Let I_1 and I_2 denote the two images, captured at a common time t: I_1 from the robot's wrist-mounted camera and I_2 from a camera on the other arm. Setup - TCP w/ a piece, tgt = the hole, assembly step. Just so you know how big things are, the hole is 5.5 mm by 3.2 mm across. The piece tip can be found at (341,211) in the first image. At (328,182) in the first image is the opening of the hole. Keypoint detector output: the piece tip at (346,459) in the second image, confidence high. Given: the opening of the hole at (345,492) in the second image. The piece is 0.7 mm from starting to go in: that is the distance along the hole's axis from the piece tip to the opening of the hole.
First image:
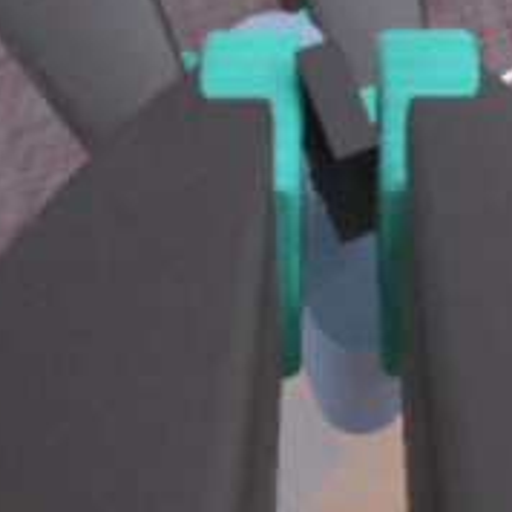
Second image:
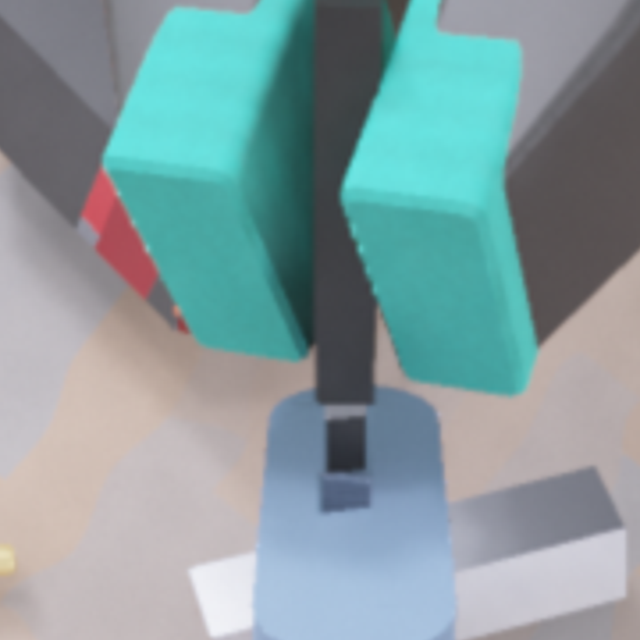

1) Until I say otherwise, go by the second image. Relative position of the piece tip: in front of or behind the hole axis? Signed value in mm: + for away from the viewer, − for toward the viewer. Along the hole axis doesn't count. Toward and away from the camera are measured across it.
3
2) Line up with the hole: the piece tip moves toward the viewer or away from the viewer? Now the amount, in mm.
3 mm toward
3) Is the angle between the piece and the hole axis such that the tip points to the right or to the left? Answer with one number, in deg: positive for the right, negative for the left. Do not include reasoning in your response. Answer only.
-1
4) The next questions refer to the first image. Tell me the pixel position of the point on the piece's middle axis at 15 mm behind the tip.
(339,159)
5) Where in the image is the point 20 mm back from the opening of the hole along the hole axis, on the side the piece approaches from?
(326,108)
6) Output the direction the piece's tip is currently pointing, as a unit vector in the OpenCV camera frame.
[0.02, 0.39, 0.92]
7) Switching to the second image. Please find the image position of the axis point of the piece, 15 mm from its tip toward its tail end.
(348,240)
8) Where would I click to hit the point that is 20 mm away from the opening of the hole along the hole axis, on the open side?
(344,188)
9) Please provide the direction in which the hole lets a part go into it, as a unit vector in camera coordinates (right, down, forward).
[0.00, 0.80, 0.60]
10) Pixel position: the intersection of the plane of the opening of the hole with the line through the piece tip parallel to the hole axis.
(346,469)
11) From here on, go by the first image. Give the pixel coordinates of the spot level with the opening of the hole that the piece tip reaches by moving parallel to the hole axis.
(341,213)
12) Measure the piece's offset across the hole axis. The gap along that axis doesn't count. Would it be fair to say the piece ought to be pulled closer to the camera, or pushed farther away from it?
pushed
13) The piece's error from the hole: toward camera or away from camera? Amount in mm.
Toward camera, 3 mm.
